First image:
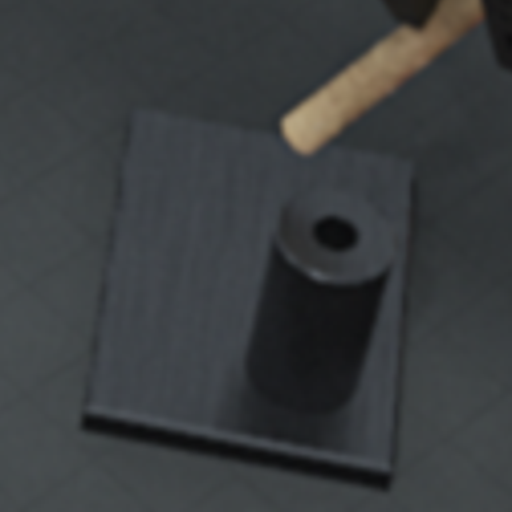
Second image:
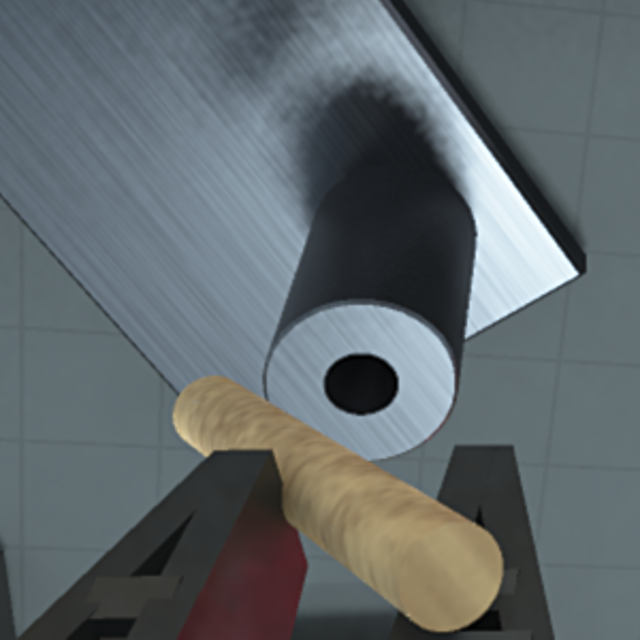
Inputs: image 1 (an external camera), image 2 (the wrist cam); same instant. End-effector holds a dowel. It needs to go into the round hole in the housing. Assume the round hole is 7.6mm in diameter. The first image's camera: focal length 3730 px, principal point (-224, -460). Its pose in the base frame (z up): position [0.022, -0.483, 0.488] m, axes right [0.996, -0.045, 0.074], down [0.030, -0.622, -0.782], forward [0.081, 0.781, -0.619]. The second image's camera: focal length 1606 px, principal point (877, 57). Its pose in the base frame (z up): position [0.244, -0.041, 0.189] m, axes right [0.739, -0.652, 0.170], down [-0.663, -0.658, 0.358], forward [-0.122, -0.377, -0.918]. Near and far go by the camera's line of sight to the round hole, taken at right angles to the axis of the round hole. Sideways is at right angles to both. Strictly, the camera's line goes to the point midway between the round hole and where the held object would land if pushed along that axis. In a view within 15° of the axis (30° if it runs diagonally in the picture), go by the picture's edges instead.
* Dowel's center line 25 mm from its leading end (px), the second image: (282, 460)
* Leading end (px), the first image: (299, 135)
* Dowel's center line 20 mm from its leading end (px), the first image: (384, 68)
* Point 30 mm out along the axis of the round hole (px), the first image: (368, 104)
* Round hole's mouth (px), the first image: (335, 233)
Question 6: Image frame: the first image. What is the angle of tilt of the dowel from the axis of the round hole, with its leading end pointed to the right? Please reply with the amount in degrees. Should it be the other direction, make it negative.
-31.7
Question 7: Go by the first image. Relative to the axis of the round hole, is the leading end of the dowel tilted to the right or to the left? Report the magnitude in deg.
31.7 degrees left
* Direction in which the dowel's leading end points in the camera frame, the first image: [-0.60, 0.61, 0.52]
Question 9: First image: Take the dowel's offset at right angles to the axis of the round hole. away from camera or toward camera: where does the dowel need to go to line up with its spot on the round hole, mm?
toward camera, 9 mm
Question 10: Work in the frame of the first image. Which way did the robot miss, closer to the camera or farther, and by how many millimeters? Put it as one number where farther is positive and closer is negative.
+9 mm
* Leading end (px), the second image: (210, 411)
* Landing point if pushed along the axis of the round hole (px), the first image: (288, 178)
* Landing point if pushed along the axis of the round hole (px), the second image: (232, 354)
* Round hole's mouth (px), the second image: (361, 384)
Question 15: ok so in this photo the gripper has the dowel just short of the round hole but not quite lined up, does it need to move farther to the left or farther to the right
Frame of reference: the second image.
farther to the right
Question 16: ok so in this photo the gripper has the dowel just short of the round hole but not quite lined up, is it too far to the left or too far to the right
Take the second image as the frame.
too far to the left
